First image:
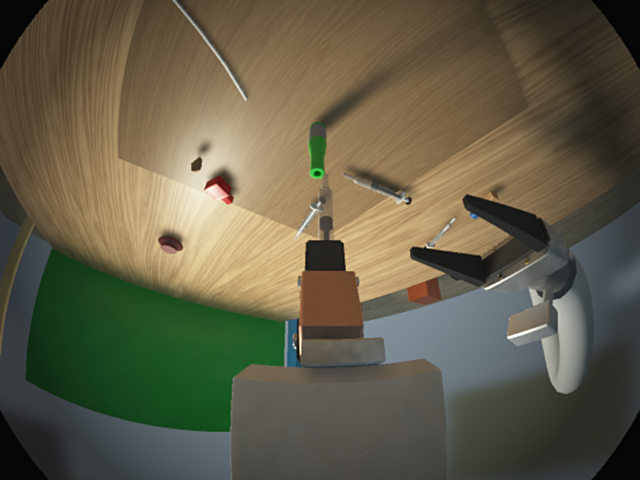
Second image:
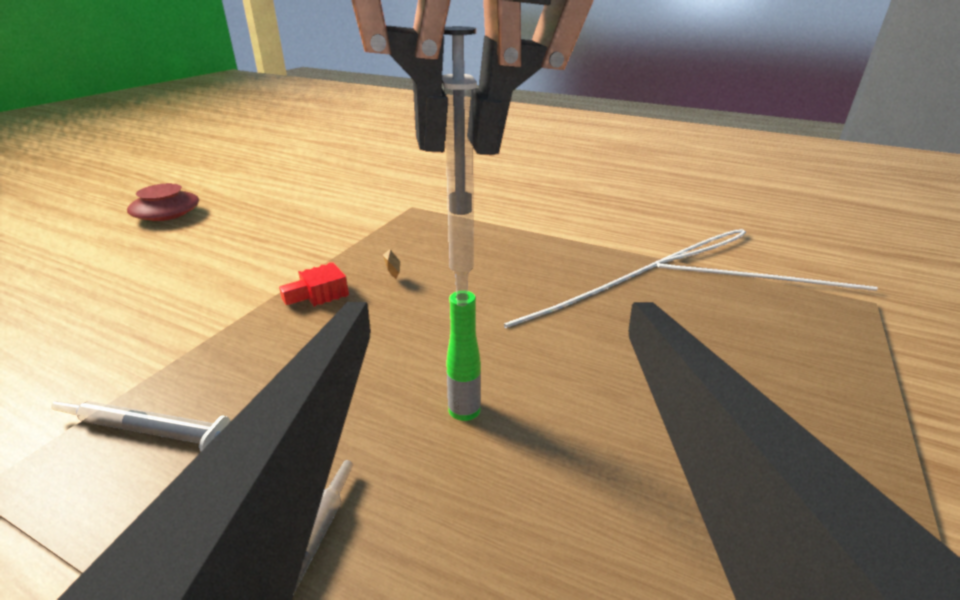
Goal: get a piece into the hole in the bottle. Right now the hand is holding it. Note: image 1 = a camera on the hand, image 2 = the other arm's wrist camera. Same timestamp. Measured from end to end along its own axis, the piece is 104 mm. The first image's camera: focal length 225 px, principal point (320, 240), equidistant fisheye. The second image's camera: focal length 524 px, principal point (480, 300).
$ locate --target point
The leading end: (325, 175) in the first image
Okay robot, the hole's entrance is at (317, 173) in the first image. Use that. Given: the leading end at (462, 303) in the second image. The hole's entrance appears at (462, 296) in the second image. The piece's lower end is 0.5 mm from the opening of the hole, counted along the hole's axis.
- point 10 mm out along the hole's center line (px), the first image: (317, 182)
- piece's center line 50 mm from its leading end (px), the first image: (326, 230)
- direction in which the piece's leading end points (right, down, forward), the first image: [0.00, -0.86, 0.51]
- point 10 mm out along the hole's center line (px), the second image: (462, 276)
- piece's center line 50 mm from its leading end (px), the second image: (460, 190)
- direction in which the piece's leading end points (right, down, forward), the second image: [0.00, 0.84, 0.54]
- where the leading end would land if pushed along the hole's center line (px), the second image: (462, 304)
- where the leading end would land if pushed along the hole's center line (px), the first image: (325, 175)
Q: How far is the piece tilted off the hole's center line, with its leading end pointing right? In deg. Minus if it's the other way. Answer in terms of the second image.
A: 0
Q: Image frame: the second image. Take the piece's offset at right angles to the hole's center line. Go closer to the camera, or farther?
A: Farther.
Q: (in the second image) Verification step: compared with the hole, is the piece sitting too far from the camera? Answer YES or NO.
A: NO
